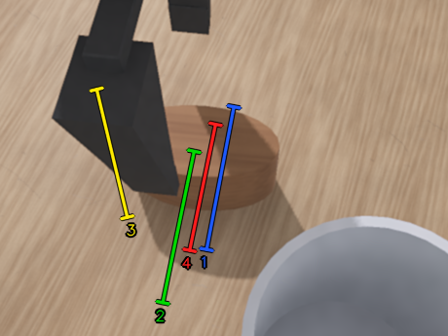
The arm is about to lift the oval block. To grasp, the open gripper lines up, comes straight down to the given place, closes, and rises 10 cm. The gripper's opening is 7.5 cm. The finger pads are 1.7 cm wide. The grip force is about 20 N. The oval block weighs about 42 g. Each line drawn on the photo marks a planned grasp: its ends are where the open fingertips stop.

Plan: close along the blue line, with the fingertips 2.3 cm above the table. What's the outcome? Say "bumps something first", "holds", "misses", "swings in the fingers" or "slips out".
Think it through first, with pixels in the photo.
Open fingertips: (206, 249) and (233, 106)
Way in: clear.
The fingers overlap it by 1.0 cm from their tips.
Width at the pads: 3.6 cm
Once gripped, the pads press on it head-on.
Weight: about 42 g
Center of mass: (201, 159), 1.1 cm horizontally from the middle of where it's gripped
The pads can hold that.
Answer: holds
